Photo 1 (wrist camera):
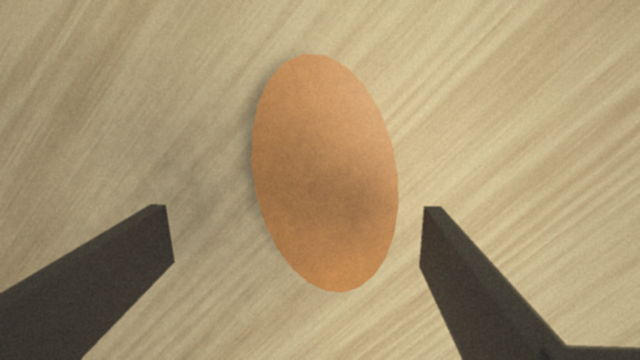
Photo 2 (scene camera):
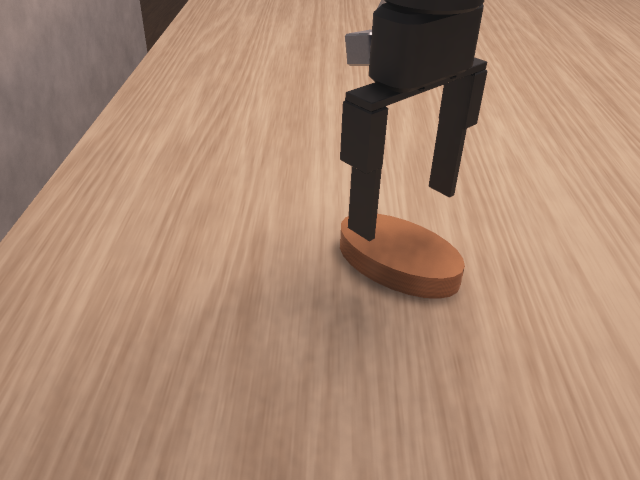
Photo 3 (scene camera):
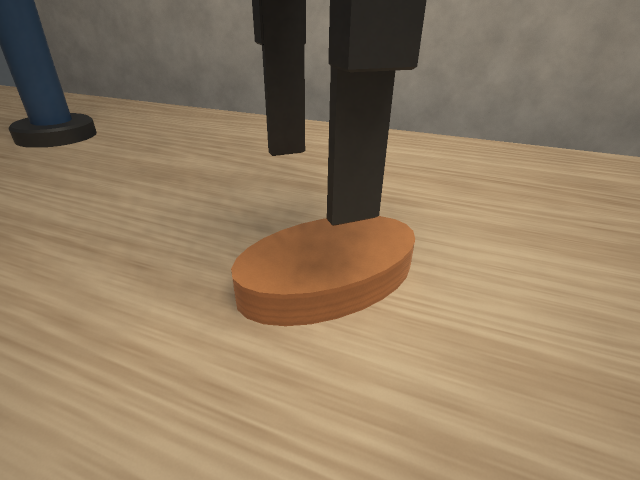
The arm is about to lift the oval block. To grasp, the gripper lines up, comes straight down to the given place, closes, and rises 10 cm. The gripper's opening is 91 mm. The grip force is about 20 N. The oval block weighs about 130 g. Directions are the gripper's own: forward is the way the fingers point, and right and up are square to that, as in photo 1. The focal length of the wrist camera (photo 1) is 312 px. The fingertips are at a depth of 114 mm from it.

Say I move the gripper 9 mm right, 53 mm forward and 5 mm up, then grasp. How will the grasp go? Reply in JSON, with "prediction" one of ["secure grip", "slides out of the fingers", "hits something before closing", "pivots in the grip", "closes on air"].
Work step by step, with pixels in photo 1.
Open fingertips: [238, 180] and [412, 180]
Their height above the table: 9 mm
Way in: clear.
The fingers overlap it by 13 mm from their tips.
Width at the pads: 69 mm
Once gripped, the pads press on it head-on.
Weight: about 130 g
Center of mass: [326, 179], 1 mm horizontally from the middle of where it's gripped
The pads can hold that.
Answer: {"prediction": "secure grip"}

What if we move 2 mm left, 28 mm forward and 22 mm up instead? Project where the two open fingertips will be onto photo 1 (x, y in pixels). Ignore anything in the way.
[194, 159] and [402, 159]

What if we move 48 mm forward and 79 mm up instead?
[201, 25] and [405, 20]

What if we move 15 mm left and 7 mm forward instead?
[144, 224] and [375, 226]

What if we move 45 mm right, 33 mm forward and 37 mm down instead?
[304, 272] and [493, 276]

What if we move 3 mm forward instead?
[177, 228] and [417, 231]

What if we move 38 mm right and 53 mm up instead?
[263, 83] and [558, 78]
